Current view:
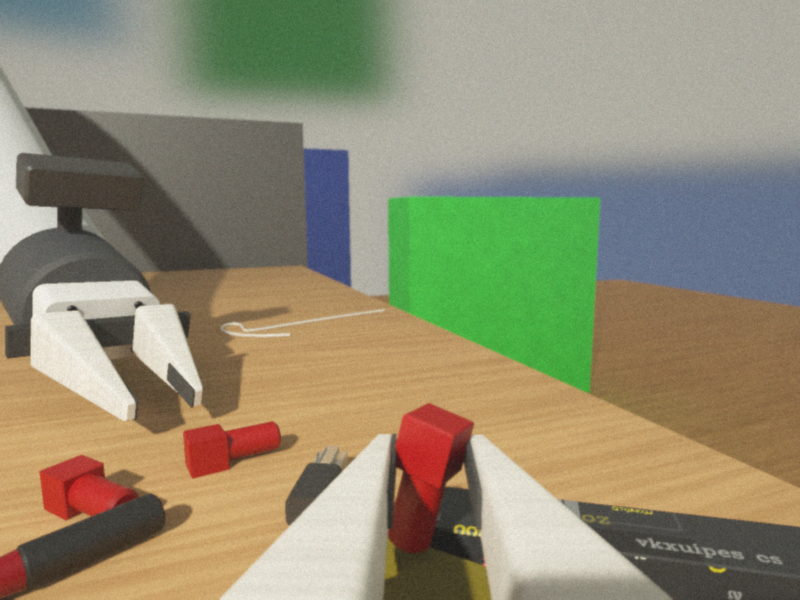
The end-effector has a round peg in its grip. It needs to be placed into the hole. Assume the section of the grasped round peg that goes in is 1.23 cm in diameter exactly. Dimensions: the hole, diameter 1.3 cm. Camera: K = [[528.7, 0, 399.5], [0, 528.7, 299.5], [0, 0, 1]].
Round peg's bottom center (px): [407, 541]
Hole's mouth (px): [380, 563]
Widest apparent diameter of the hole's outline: 48 px
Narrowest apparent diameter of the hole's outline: 31 px
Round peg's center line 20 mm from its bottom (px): [424, 477]
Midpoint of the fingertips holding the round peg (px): [430, 450]
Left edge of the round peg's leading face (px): [391, 538]
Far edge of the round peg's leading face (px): [407, 531]
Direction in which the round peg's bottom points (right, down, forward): [-0.23, 0.96, 0.18]
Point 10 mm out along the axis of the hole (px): [380, 529]
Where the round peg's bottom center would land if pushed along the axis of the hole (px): [407, 551]
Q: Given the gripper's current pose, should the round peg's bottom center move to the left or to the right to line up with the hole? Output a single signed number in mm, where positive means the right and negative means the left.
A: -8
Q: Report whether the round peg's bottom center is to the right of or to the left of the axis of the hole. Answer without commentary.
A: Right
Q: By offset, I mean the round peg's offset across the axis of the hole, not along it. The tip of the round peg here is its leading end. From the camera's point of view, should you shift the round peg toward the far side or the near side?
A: The near side
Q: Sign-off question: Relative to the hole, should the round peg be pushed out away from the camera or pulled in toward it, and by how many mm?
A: In toward the camera, 5 mm
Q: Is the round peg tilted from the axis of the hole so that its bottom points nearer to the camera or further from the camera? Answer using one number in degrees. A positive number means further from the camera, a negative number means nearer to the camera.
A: 1
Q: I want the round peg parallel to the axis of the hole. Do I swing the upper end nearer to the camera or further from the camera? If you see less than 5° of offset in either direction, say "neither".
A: neither
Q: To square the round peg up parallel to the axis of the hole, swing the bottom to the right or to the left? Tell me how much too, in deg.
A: 13° right
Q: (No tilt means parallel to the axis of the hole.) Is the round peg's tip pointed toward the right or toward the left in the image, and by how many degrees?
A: Toward the left, 13°
